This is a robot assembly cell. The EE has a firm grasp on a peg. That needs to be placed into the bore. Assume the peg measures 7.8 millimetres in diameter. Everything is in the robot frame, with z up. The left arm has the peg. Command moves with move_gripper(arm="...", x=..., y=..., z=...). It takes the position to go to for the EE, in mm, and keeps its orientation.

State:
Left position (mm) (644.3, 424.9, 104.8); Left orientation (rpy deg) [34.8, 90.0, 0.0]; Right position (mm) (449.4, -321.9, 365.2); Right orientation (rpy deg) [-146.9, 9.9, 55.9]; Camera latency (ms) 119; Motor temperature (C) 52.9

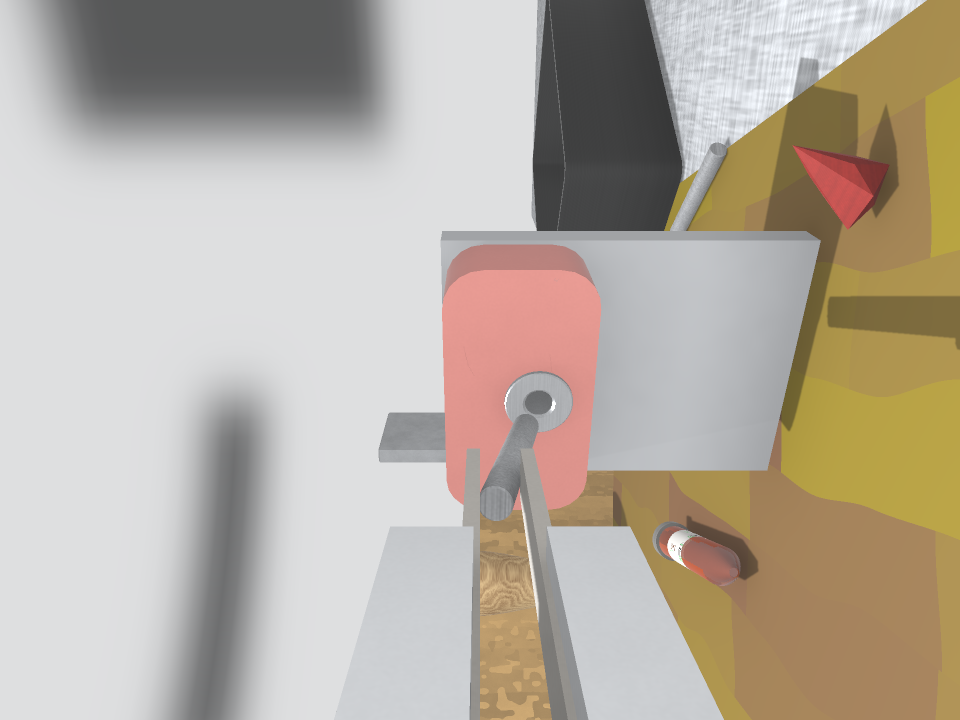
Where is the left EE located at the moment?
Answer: (644.3, 424.9, 104.8)
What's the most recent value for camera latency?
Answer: 119 ms
